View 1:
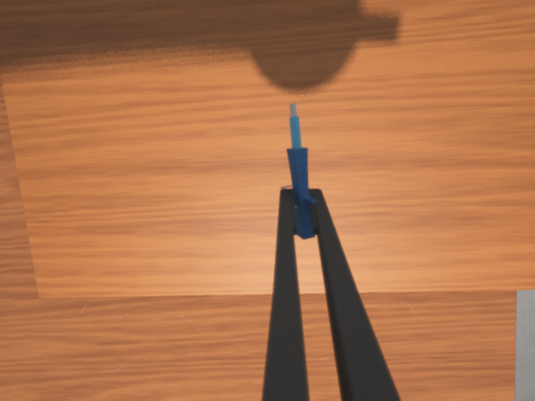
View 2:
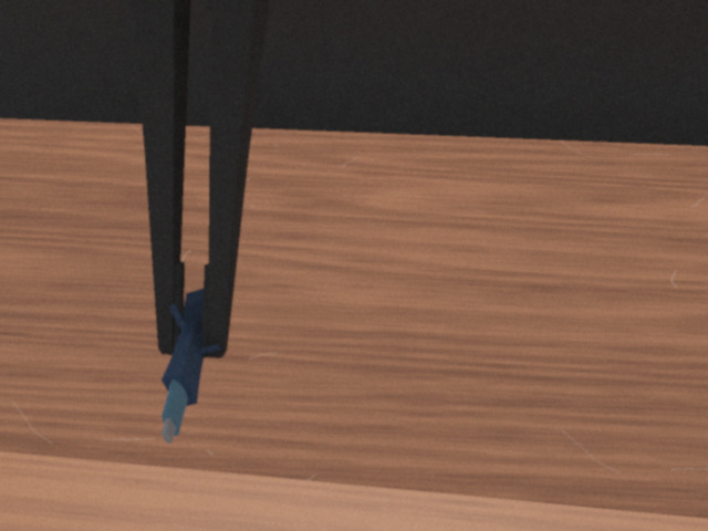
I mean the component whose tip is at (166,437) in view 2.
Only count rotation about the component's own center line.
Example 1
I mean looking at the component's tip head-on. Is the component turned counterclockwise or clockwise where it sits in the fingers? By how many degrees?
Counterclockwise, 17.8°
